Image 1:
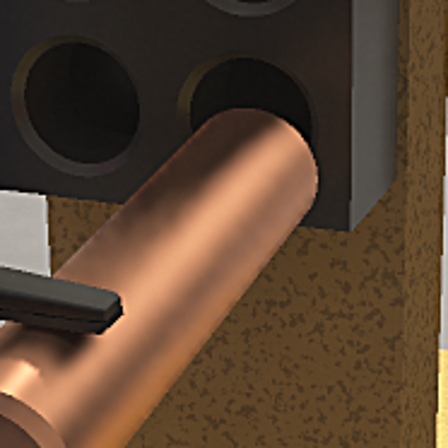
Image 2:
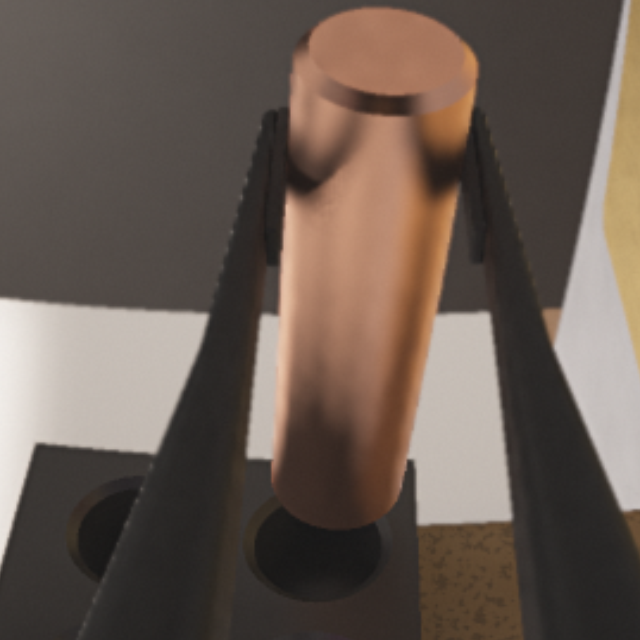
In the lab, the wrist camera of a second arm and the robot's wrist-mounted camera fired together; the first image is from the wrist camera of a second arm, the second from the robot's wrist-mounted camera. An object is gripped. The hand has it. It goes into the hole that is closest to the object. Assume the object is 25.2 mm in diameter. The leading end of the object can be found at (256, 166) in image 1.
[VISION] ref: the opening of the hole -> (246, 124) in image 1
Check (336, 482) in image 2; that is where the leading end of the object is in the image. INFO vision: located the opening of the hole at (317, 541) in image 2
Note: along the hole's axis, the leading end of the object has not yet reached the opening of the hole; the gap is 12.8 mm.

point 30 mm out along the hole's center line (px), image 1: (188, 172)
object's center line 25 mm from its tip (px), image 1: (207, 223)
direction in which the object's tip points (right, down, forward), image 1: [0.33, -0.41, 0.85]
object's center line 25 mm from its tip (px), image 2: (345, 410)
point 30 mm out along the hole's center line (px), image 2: (311, 462)
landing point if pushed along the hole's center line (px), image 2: (337, 514)
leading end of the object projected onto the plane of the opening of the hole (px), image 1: (279, 146)
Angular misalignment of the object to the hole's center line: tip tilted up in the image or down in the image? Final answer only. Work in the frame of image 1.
up
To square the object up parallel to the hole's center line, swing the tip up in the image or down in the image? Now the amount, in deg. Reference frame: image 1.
5 deg down
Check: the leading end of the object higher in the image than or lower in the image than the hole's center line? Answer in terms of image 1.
lower
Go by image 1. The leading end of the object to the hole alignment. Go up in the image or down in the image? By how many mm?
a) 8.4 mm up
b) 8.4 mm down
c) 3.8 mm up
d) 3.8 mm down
c
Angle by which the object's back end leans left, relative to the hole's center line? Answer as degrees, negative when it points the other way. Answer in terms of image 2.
-5
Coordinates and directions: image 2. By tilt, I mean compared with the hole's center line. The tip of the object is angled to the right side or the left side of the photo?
It is angled to the left side.
